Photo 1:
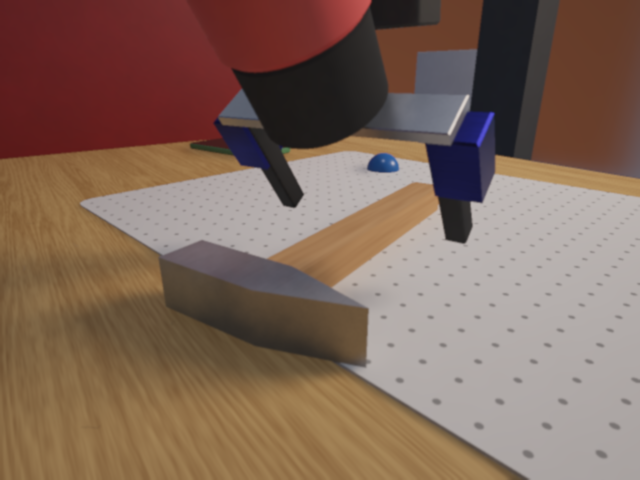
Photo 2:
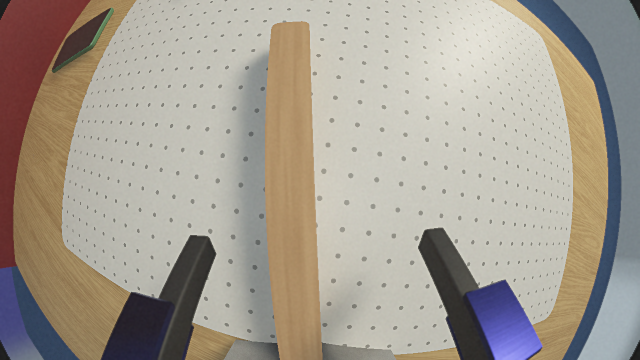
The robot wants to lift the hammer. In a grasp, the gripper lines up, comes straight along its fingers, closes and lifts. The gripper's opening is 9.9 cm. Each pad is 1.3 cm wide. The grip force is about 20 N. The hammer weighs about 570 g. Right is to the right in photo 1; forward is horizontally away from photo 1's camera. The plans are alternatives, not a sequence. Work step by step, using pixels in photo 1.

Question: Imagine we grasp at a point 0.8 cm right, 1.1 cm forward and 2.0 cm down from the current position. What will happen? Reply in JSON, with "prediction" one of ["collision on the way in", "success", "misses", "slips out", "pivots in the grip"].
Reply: Open fingertips: (312, 223) and (452, 255)
Their height above the table: 1.2 cm
Way in: clear.
The fingers overlap it by 1.5 cm from their tips.
Width at the pads: 2.6 cm
Once gripped, the pads press on it about 5° from head-on.
Weight: about 570 g
Center of mass: (265, 284)
That's more twist than the pads can resist.
Answer: {"prediction": "pivots in the grip"}

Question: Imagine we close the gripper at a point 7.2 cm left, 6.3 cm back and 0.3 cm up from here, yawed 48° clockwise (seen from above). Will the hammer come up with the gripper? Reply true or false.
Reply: Open fingertips: (231, 217) and (213, 306)
Their height above the table: 3.5 cm
Way in: clear.
Between the pads: nothing. They close 0.4 cm short of it.
Answer: false
